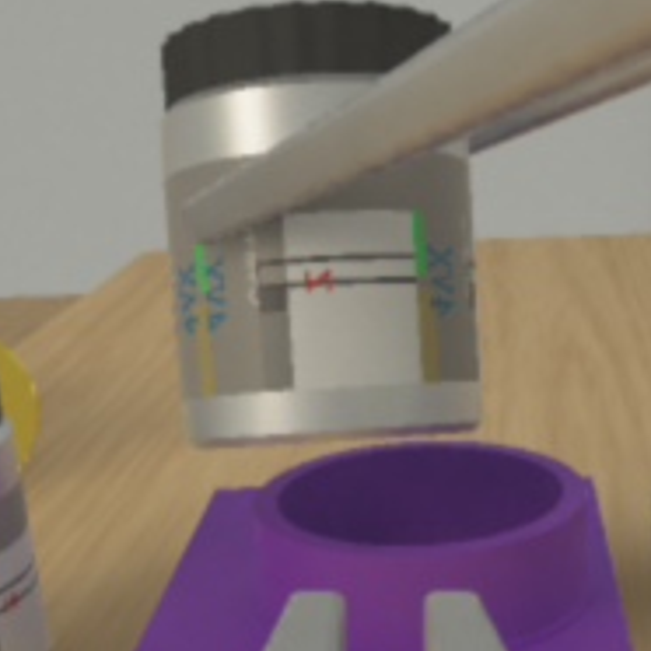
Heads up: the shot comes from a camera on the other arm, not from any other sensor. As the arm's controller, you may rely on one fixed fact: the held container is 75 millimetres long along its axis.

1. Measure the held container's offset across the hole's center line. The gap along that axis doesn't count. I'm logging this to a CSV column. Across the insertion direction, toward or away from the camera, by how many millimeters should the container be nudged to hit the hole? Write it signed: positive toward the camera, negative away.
-9.2
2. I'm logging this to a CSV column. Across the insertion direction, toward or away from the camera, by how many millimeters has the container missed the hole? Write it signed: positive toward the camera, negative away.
9.2
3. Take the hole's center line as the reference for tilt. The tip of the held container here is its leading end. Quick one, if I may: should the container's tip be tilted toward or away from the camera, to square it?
Away
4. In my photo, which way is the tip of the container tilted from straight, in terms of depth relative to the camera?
Toward the camera
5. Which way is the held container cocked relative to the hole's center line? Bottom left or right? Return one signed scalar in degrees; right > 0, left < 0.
0.3
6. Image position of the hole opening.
[419, 492]
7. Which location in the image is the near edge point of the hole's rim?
[426, 545]
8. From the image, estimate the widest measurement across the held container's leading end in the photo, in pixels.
276 px
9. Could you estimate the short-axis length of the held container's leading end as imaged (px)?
3 px
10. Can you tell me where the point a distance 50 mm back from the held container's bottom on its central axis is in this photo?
[317, 182]
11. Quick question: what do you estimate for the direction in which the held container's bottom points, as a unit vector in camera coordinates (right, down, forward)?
[0.06, 0.99, 0.15]
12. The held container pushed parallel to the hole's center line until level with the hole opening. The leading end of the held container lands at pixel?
[340, 512]
